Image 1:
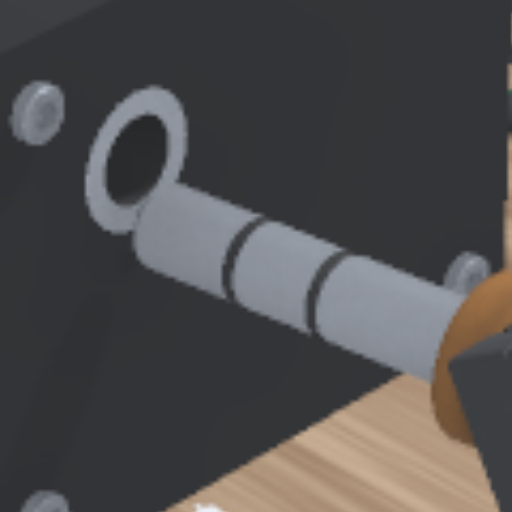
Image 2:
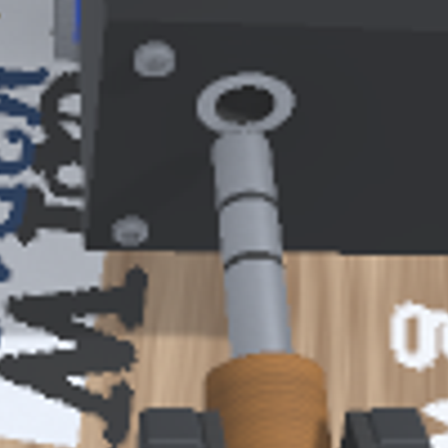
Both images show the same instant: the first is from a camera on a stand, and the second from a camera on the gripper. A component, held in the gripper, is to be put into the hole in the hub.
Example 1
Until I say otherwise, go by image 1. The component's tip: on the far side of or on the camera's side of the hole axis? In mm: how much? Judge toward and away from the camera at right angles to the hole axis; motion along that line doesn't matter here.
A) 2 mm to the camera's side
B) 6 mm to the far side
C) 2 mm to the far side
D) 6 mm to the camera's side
C

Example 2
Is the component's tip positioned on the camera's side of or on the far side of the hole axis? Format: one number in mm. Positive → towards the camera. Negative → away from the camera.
-2

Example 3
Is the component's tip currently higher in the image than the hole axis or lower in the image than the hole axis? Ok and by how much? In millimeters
lower, 4 mm

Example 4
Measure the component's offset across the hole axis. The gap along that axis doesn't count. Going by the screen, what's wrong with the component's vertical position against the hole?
It's low
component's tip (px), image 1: [154, 221]
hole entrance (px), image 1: [136, 160]
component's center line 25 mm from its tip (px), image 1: [430, 332]
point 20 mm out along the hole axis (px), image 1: [355, 246]
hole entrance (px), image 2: [245, 105]
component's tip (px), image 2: [240, 141]
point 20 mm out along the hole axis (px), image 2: [262, 259]
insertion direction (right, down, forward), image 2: [0.01, -0.87, 0.50]
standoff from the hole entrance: 2 mm
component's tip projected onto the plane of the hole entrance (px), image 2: [239, 128]
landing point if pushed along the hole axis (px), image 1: [135, 214]

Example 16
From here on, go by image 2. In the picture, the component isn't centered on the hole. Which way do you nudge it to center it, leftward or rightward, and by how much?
Rightward, 1 mm

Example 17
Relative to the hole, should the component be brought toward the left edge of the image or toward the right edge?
It should be brought toward the right edge.
